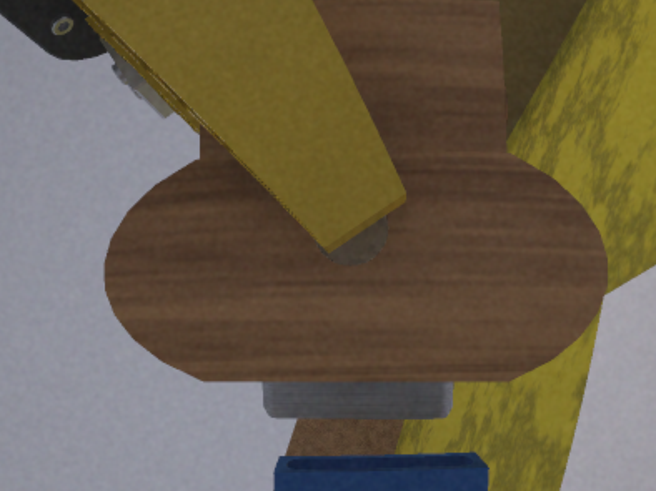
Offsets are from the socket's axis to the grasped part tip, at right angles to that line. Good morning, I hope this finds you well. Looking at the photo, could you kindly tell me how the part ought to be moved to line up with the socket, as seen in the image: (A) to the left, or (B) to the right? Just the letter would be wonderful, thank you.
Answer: B

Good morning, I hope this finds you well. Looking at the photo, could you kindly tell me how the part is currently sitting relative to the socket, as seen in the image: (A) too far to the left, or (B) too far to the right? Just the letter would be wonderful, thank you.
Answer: A

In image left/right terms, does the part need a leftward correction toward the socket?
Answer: No

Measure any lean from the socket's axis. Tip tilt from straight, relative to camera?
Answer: 5° away from the camera.
